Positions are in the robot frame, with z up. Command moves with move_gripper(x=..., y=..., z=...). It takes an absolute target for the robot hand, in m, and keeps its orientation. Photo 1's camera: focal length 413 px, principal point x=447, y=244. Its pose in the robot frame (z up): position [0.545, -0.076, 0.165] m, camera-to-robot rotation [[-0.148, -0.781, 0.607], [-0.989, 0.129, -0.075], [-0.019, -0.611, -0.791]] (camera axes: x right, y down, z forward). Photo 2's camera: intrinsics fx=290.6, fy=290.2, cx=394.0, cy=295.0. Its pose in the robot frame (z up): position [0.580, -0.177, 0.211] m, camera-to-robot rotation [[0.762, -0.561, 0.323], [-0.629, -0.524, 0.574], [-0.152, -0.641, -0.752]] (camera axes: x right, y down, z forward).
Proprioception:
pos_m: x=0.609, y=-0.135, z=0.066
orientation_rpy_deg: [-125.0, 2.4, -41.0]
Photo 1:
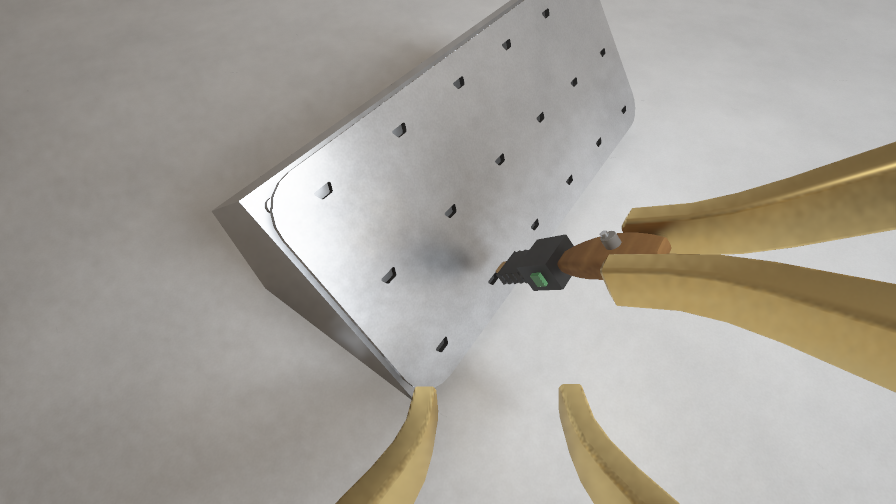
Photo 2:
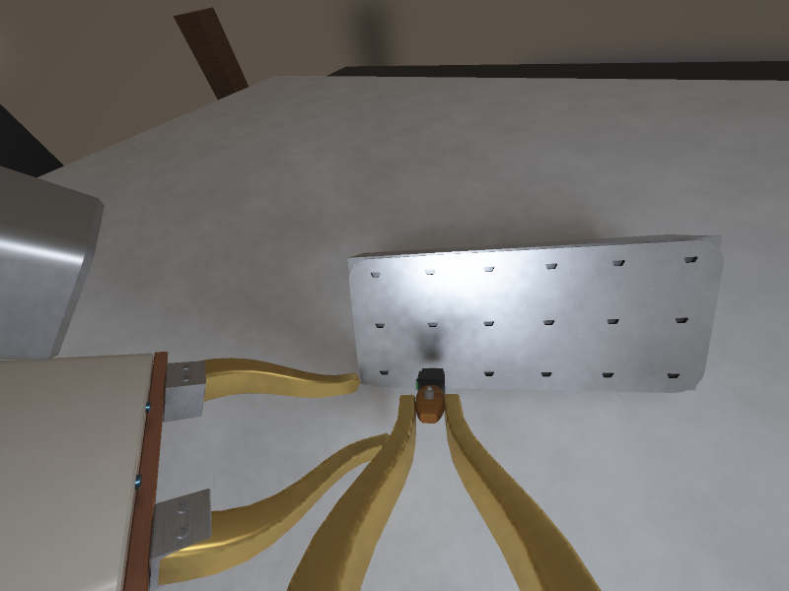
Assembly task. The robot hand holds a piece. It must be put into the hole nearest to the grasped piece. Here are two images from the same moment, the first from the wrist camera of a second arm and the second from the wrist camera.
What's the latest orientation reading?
[-125.0, 2.4, -41.0]

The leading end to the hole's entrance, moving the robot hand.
move_gripper(x=0.611, y=-0.134, z=0.055)

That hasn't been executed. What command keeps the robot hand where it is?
move_gripper(x=0.609, y=-0.135, z=0.066)
